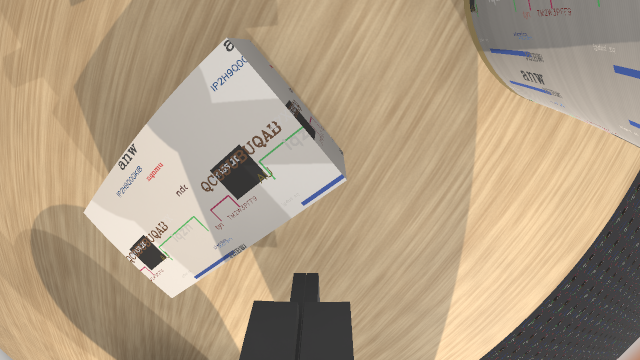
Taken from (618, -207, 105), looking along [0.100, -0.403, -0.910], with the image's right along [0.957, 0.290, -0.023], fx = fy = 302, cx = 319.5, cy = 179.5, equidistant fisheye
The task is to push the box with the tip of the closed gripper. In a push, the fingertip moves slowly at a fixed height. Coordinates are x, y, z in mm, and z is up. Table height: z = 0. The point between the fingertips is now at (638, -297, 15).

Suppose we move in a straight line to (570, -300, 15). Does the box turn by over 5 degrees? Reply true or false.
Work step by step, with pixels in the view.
The push goes from (307, 291) to (154, 249).
In the view, it goes mostly left.
The center of mass is at (198, 184). Projected to the push's height, it's at (195, 187).
The push's line passes below the center of mass.
Pushing left, below the center of mass, turns it clockwise.
Answer: true
